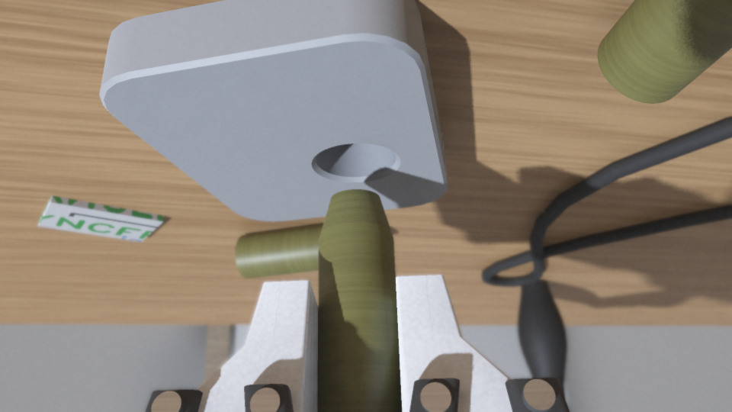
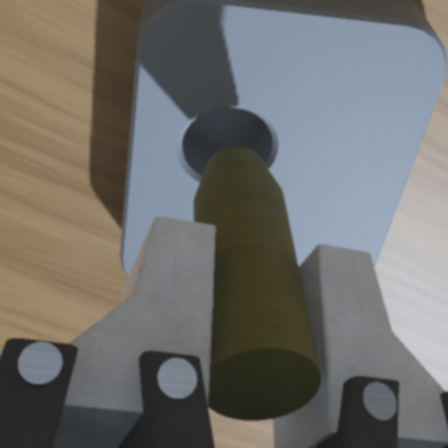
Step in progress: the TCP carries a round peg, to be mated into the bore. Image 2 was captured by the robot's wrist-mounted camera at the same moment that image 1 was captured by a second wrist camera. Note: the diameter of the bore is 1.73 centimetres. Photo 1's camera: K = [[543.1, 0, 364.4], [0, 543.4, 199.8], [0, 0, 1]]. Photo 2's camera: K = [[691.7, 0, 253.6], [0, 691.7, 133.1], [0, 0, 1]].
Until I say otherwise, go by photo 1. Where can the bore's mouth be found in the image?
[356, 164]
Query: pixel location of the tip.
[355, 199]
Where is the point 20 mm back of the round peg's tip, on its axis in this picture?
[357, 292]
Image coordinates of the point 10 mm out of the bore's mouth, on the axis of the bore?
[357, 207]
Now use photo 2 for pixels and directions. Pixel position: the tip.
[234, 169]
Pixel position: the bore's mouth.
[227, 148]
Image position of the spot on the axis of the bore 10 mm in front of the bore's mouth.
[231, 182]
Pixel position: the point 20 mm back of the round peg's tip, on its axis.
[244, 250]
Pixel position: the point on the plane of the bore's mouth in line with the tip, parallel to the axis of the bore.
[231, 144]
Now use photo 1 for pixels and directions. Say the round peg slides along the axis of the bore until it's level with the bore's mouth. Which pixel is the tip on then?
[354, 166]
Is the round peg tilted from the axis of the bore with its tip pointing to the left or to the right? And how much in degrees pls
0.4 degrees right
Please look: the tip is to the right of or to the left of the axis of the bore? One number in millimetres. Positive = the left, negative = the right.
0
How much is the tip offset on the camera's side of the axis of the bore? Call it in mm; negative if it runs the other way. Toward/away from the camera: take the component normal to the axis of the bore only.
-1
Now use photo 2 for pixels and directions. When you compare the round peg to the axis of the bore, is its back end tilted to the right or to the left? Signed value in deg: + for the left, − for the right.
-0.1
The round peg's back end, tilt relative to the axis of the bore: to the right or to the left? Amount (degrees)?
0.1 degrees right
